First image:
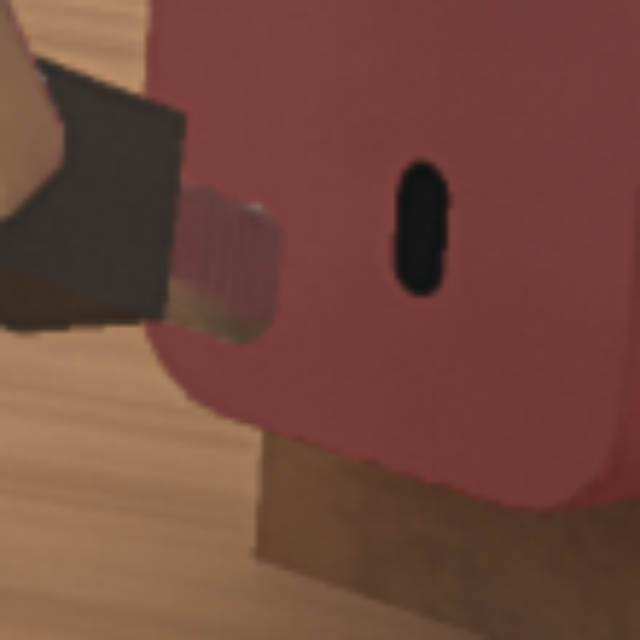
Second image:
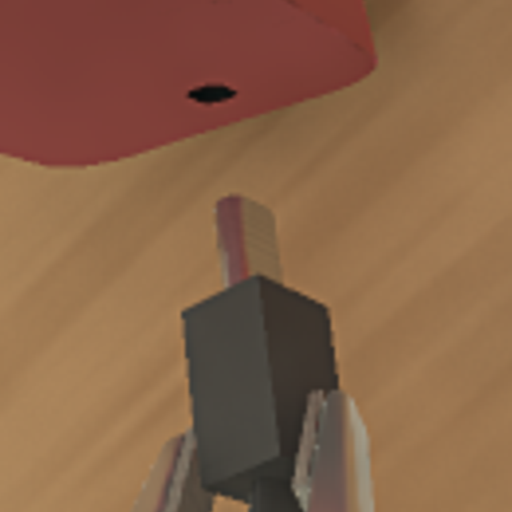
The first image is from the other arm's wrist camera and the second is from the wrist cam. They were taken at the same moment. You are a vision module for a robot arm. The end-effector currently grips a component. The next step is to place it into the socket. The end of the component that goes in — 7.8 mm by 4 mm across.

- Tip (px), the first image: [253, 278]
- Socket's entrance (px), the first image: [421, 229]
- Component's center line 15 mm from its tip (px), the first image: [60, 209]
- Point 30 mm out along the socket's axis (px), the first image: [6, 280]
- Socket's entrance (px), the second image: [212, 94]
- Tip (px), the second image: [243, 210]
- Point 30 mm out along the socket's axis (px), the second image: [275, 368]
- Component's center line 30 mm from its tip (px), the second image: [275, 473]
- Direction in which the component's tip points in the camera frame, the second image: [-0.15, -0.93, 0.34]
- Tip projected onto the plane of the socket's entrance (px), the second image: [217, 96]
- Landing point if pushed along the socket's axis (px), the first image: [419, 256]

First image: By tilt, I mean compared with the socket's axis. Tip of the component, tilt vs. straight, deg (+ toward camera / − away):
-7°

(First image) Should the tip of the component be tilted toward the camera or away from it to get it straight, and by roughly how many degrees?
Toward the camera, 7°

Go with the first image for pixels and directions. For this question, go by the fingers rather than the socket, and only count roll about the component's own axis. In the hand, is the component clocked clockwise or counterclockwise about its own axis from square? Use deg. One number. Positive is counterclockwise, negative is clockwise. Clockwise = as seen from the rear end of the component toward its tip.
17

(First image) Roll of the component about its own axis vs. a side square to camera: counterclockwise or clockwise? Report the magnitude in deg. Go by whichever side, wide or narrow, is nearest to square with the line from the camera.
Counterclockwise, 19 deg

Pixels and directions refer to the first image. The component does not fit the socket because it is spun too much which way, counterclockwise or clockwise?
counterclockwise

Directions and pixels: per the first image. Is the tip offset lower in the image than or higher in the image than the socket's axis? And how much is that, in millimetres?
Lower, 1.5 mm

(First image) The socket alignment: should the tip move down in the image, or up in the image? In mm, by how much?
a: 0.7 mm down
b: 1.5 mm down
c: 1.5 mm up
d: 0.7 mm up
c

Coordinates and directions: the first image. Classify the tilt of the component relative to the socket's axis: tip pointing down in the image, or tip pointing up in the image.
Down

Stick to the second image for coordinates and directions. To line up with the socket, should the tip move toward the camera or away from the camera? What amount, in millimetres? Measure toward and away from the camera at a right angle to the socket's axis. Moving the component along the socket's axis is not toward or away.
Toward, 1.5 mm

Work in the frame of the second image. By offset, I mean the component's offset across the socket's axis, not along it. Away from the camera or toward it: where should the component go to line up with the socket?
Toward it
